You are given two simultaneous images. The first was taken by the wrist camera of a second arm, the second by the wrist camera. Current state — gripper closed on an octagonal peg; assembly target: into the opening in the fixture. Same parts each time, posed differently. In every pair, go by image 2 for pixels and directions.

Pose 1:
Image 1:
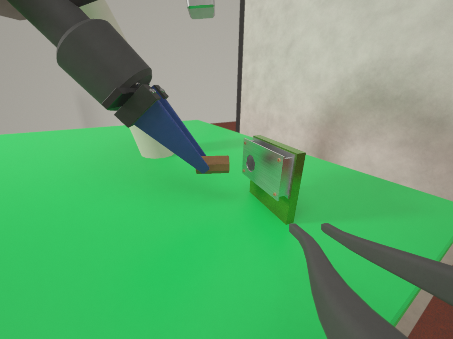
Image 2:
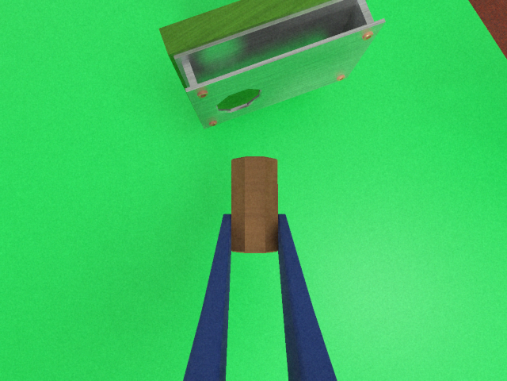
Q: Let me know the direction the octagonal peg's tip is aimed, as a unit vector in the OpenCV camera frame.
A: [0.00, -1.00, 0.08]
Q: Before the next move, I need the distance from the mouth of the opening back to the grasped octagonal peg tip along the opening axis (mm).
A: 28.4 mm

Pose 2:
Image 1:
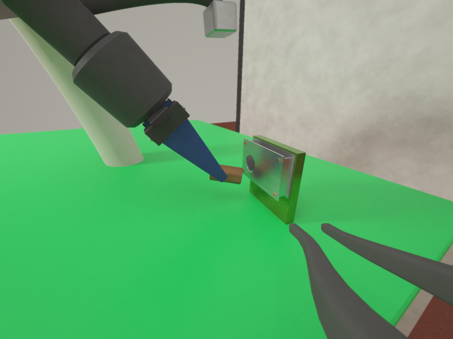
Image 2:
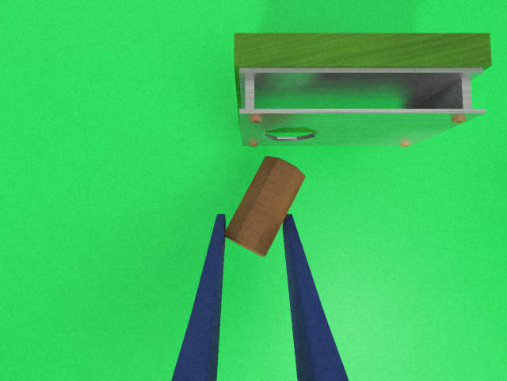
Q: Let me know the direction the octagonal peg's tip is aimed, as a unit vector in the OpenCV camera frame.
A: [0.47, -0.87, 0.18]
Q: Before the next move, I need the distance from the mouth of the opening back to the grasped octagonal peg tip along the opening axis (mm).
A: 11.3 mm
